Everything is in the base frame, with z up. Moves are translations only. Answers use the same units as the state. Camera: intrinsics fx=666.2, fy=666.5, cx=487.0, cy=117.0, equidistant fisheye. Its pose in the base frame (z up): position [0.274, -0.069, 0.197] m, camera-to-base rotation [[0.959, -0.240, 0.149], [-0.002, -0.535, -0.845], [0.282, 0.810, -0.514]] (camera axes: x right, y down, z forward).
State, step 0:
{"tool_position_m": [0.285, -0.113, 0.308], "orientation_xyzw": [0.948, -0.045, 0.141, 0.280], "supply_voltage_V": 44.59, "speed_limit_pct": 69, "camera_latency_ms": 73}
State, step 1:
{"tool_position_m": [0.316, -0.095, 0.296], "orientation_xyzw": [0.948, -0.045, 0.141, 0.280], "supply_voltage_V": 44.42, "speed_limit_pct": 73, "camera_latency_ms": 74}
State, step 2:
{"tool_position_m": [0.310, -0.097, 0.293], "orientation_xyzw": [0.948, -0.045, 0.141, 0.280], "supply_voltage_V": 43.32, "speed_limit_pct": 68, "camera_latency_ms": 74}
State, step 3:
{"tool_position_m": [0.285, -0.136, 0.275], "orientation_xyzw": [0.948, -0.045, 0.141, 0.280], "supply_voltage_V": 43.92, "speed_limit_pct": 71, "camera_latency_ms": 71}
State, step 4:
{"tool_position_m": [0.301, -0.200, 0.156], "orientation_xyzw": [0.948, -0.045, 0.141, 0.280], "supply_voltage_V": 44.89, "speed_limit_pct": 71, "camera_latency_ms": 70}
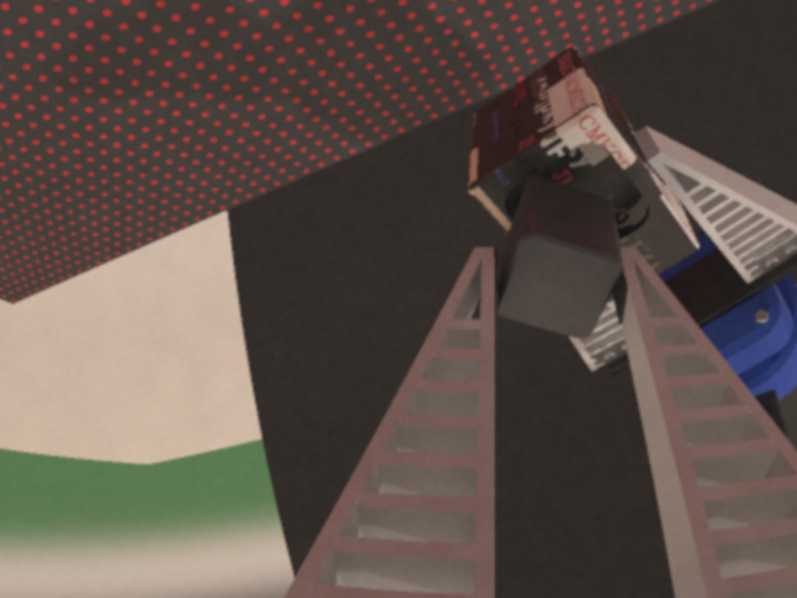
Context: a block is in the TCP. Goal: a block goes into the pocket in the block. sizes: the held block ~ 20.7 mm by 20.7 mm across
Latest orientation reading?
[0.948, -0.045, 0.141, 0.280]

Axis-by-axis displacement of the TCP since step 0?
[0.016, -0.087, -0.152]

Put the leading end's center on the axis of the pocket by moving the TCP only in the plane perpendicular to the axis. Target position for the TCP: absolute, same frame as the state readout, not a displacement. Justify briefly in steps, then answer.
Now at [0.301, -0.200, 0.156]
Move by [0.005, 0.003, 0.000]
x: 0.301 + 0.005 = 0.306
y: -0.200 + 0.003 = -0.197
z: 0.156 + 0.000 = 0.156
So: [0.306, -0.197, 0.156]
